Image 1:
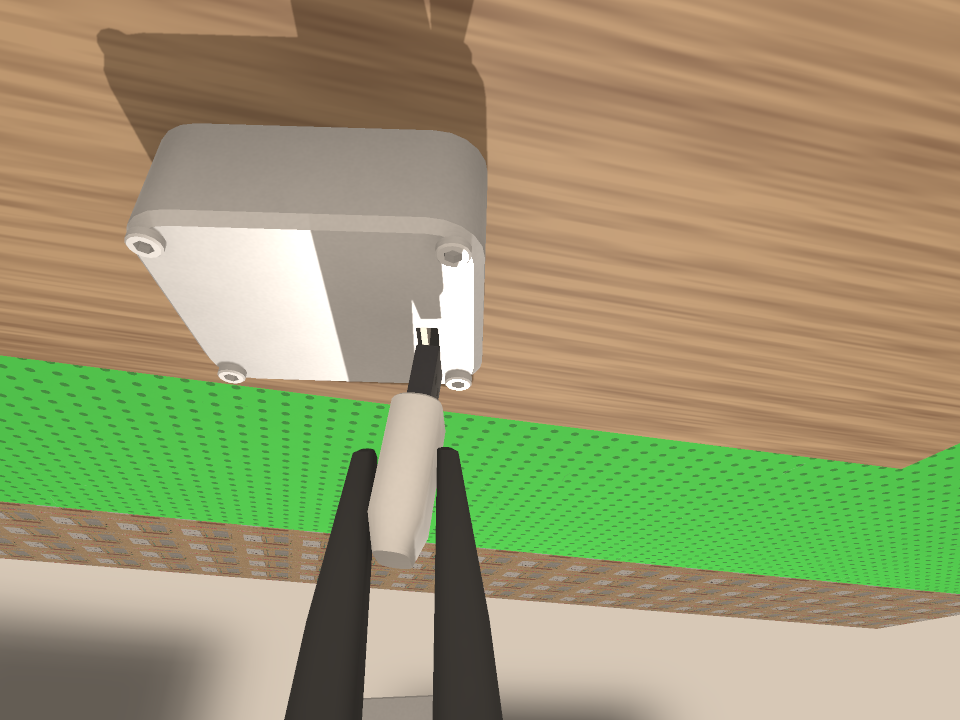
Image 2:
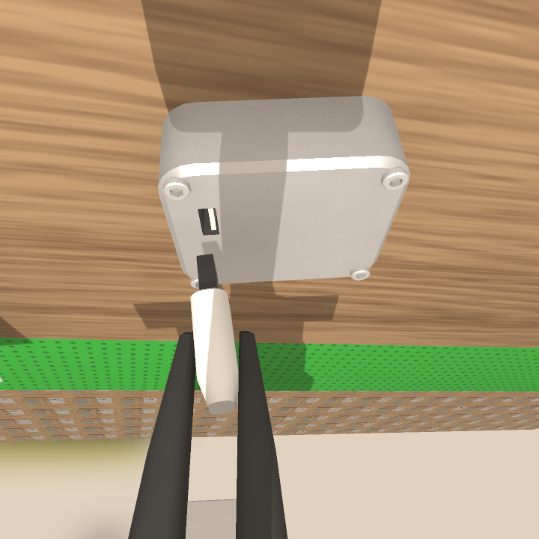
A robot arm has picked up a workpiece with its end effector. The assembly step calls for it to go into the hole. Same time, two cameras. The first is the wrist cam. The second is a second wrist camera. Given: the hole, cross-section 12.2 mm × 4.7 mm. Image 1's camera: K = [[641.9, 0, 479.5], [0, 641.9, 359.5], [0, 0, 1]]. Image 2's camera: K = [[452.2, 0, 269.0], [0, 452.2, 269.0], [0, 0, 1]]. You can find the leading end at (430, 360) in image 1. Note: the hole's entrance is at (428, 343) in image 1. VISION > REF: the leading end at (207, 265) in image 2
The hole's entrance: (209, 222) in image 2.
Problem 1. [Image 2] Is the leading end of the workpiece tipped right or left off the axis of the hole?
left
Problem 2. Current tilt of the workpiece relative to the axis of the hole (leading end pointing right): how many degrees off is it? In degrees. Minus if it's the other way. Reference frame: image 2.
-5
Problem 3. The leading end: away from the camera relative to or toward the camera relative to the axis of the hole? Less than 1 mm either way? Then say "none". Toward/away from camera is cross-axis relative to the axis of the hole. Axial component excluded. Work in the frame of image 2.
away
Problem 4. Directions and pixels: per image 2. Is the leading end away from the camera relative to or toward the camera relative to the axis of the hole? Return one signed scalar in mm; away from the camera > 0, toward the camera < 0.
8.1
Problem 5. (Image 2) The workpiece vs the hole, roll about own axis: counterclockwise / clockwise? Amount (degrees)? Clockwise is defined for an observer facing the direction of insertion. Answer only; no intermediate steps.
1 degree counterclockwise
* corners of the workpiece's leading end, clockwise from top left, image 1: (416, 343), (439, 345), (442, 376), (421, 373)
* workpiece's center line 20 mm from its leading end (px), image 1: (412, 453)
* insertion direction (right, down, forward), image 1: [0.03, -0.86, 0.51]
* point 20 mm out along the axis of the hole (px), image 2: (209, 286)
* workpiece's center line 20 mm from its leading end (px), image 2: (214, 331)
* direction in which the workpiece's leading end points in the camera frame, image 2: [-0.16, -0.85, 0.50]
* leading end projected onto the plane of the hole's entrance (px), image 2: (207, 239)
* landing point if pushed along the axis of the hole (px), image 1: (433, 322)
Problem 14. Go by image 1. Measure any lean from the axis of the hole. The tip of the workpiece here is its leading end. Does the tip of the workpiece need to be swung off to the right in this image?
No.
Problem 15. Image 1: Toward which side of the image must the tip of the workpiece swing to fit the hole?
Left
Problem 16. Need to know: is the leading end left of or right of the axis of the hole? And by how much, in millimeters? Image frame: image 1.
0.6 mm right
